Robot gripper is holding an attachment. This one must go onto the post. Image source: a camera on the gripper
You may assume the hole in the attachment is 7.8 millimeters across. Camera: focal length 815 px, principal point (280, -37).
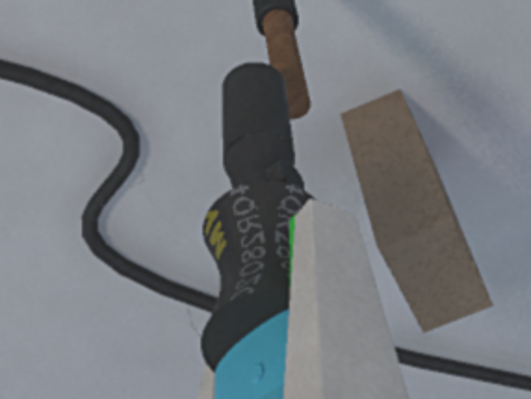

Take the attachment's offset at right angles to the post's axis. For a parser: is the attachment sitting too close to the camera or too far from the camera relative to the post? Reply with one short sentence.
It is too close to the camera.
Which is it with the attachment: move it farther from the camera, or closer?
Move it farther from the camera, 8 mm.
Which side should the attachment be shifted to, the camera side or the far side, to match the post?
The far side, 8 mm.
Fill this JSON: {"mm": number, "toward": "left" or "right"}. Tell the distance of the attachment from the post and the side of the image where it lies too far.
{"mm": 7, "toward": "left"}
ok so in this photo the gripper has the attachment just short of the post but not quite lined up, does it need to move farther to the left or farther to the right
farther to the right
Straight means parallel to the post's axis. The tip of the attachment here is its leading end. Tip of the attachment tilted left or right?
Right
